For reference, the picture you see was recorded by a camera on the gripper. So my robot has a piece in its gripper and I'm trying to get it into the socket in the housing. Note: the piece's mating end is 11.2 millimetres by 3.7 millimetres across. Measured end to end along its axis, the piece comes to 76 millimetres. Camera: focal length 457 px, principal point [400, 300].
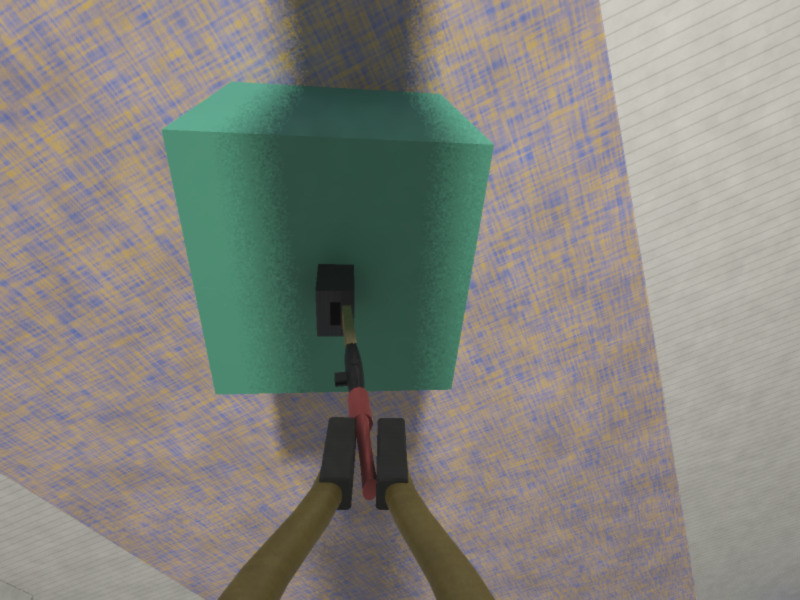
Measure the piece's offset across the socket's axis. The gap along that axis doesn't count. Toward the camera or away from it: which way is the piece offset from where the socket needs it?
Toward

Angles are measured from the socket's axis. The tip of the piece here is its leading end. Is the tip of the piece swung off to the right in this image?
No.

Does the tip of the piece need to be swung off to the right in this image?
Yes.

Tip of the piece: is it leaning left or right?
Left.

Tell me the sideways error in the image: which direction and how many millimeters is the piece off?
Right, 5 mm

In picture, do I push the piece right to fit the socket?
No

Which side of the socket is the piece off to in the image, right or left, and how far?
Right, 5 mm

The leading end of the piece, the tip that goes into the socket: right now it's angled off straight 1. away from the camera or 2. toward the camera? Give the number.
2

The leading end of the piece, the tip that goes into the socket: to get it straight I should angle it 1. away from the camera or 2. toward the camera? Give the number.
1

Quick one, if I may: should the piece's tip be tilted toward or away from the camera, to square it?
Away
